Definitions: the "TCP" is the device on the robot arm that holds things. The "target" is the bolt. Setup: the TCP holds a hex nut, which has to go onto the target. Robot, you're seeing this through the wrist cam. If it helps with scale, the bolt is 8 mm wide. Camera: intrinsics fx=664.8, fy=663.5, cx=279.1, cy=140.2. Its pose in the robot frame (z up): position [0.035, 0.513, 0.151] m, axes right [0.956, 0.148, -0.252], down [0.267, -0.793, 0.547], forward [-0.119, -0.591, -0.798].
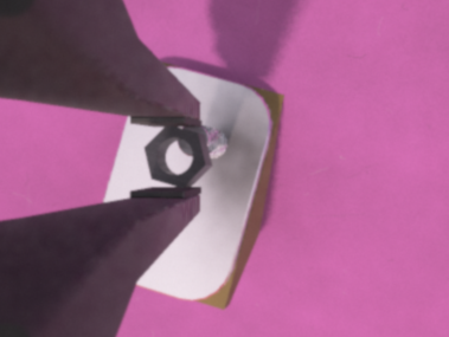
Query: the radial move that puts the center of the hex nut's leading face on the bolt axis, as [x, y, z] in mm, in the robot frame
[1.1, 3.6, -2.7]

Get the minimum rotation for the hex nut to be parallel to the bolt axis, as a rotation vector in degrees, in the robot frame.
[1, 1, -1]

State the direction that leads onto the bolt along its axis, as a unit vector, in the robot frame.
[0.00, -0.60, -0.80]

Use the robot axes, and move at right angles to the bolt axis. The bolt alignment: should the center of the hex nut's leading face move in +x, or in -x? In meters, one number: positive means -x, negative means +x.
-0.0011

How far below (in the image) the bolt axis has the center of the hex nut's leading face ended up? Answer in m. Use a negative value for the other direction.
0.0041

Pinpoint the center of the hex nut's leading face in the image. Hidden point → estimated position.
[183, 157]

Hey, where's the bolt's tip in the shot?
[193, 139]

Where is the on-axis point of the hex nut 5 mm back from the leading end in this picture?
[176, 156]

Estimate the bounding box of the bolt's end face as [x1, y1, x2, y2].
[177, 123, 209, 156]

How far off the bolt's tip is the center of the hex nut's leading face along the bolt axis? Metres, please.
Can't tell exactly from nearly end-on: probably 0.0000 to 0.0060 m. A look from the side would settle it.

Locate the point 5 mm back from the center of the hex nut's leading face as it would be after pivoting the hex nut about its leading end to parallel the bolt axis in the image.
[177, 156]

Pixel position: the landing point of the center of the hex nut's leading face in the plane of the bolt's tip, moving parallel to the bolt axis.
[183, 157]
